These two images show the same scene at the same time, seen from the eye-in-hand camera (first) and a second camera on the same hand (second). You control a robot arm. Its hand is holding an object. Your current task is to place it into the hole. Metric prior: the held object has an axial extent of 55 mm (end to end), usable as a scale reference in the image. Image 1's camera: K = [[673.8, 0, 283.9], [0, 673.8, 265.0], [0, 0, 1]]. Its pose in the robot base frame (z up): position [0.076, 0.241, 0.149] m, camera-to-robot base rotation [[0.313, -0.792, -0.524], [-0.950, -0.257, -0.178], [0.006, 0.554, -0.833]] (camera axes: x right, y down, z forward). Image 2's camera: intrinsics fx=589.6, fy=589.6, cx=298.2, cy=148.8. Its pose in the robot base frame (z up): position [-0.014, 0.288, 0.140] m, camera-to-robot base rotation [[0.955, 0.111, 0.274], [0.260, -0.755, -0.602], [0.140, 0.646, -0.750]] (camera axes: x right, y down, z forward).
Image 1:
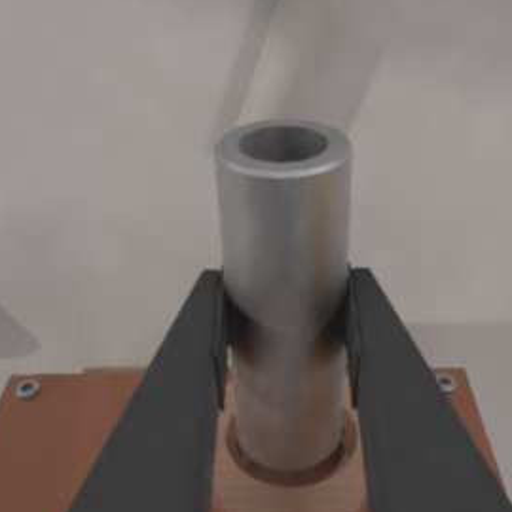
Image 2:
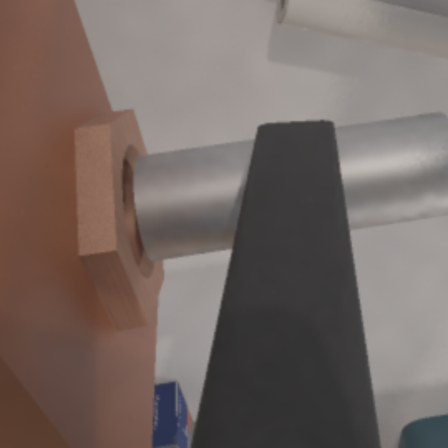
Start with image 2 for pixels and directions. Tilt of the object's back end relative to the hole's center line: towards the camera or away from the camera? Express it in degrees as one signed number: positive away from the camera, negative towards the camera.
-0.1

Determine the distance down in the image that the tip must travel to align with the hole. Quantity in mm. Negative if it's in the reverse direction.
+0.3
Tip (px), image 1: (288, 428)
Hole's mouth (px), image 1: (291, 433)
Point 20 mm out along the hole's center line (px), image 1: (290, 348)
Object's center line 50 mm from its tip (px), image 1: (283, 175)
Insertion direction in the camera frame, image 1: [0.01, 0.83, 0.55]
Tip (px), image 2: (147, 208)
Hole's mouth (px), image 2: (140, 210)
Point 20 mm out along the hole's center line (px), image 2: (252, 194)
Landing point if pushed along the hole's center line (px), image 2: (139, 209)
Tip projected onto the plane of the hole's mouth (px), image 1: (289, 433)

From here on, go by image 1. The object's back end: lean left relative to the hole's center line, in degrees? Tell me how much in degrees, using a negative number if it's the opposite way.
+0.3

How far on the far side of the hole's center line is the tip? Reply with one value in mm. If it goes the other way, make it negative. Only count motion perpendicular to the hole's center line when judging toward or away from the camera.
0.0
